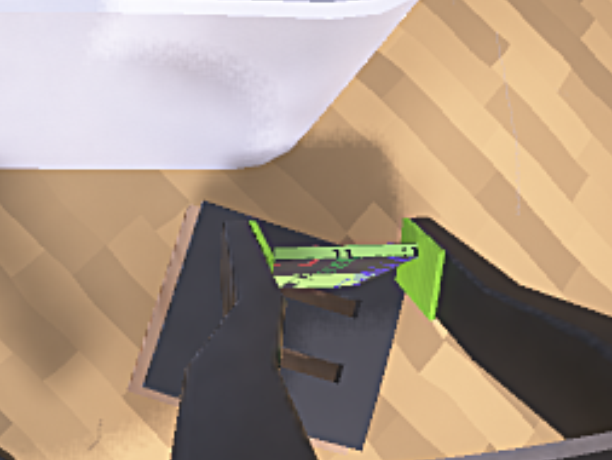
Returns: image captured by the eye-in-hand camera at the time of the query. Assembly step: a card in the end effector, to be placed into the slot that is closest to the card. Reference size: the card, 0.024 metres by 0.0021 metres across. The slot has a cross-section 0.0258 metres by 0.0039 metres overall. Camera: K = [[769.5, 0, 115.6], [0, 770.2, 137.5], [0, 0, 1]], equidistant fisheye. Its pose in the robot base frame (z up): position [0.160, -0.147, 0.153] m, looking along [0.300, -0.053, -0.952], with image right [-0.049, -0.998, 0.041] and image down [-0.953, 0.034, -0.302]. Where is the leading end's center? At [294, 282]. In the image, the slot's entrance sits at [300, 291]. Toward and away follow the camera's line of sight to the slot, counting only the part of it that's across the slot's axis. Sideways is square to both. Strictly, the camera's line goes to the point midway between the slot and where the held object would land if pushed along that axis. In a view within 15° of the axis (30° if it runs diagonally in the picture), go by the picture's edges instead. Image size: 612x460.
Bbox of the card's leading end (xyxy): [231, 274, 356, 289]
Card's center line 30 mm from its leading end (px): [339, 254]
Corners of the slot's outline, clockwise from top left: [241, 261], [361, 300], [356, 318], [236, 280]
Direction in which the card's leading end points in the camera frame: [0.00, 0.32, 0.95]
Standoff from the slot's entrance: 8.1 mm
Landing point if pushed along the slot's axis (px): [283, 287]
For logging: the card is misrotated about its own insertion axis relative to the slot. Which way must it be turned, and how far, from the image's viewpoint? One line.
clockwise 19 degrees
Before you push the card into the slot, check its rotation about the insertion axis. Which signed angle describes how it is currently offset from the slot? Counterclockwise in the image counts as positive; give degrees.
+19°
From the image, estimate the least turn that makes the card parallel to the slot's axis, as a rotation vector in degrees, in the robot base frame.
[2, -1, 0]
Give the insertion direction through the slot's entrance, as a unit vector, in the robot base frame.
[0.00, 0.00, -1.00]
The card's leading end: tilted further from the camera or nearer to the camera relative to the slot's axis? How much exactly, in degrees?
Further, 2°
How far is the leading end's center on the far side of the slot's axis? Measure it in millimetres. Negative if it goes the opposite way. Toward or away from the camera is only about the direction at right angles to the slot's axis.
-2.8
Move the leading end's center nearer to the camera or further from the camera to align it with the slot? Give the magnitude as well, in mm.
Further, 2.8 mm
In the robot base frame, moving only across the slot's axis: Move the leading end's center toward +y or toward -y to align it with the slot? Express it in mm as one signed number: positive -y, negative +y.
3.3
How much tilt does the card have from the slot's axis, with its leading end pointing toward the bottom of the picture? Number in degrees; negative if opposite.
2
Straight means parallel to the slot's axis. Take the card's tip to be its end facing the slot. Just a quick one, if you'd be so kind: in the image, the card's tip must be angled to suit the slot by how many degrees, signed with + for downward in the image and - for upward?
-2°
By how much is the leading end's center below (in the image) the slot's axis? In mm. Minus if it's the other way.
-1.9
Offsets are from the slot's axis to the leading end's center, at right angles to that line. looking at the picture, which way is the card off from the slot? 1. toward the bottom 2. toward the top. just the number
2
